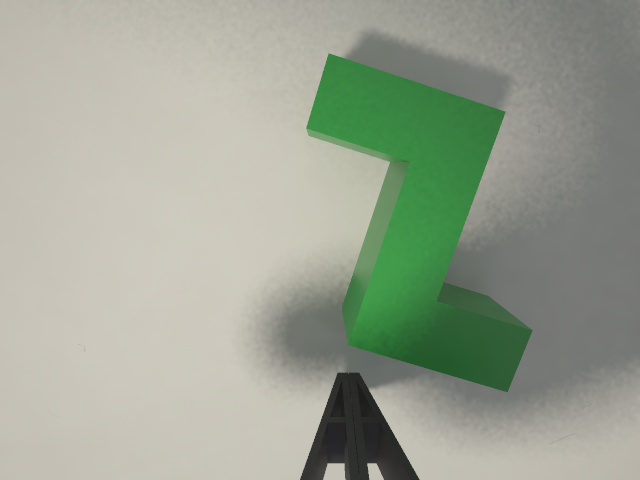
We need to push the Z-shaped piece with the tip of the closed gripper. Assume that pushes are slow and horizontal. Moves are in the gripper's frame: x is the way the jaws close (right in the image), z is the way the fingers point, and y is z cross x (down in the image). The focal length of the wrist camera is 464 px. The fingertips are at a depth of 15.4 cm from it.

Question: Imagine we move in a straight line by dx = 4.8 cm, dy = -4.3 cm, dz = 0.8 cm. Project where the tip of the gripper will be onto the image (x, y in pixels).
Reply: (500, 261)

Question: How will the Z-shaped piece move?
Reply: It slides, and turns counterclockwise by about 40° (seen from above).

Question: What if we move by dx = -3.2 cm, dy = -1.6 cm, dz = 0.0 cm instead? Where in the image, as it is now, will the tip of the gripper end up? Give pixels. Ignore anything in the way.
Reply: (250, 349)

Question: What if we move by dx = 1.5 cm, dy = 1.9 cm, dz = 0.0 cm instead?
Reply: (388, 435)
